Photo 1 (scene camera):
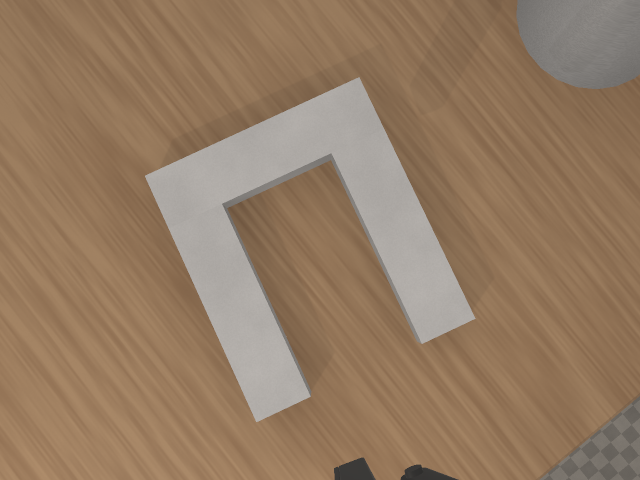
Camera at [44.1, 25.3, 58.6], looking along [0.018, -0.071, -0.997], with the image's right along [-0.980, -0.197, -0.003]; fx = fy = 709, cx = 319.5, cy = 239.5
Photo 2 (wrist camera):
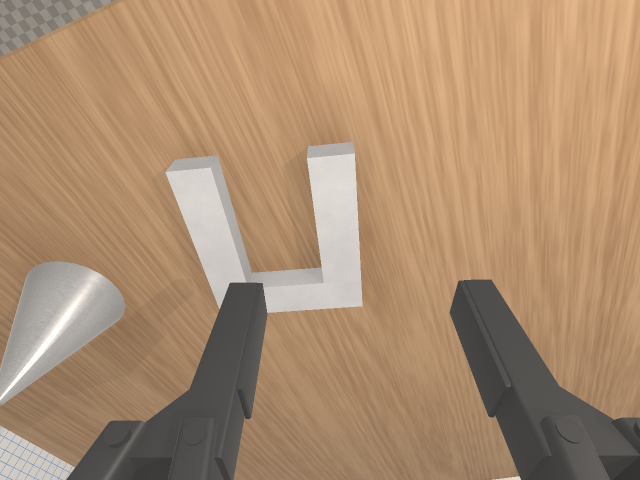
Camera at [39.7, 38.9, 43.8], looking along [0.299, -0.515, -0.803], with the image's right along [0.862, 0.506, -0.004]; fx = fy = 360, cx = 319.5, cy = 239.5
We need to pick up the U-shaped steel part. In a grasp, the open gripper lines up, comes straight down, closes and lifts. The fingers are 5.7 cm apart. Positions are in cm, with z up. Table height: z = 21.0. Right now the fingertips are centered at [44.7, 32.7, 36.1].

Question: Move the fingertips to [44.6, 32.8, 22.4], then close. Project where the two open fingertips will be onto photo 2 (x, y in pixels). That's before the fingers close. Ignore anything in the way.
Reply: [292, 131] and [386, 130]

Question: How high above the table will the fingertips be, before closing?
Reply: 1.4 cm

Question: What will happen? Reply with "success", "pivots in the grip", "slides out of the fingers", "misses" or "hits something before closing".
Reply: misses

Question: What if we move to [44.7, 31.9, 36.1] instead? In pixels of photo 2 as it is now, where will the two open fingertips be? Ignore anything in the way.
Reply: [254, 313] and [436, 311]

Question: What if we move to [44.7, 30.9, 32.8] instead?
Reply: [257, 265] and [398, 263]
